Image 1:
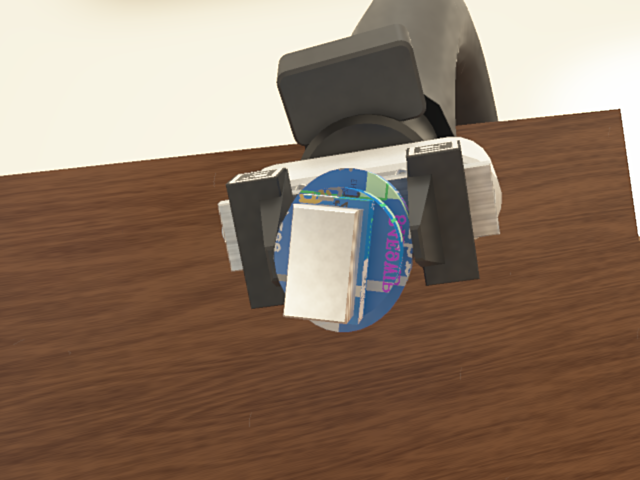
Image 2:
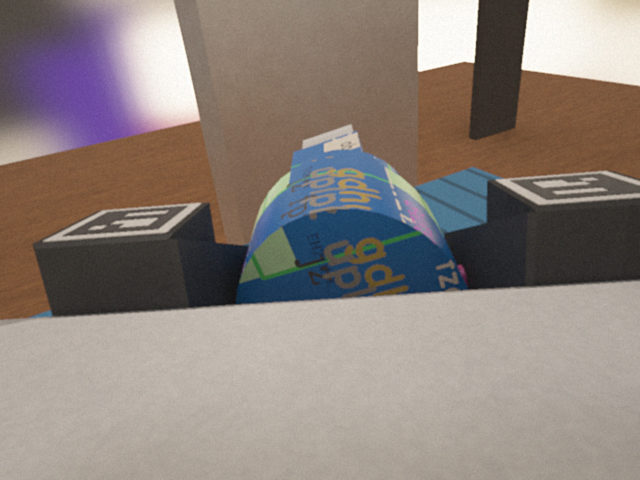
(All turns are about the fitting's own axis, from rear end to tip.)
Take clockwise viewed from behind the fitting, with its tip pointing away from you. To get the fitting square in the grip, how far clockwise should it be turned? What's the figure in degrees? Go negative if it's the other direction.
+13.9
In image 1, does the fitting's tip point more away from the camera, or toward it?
Toward
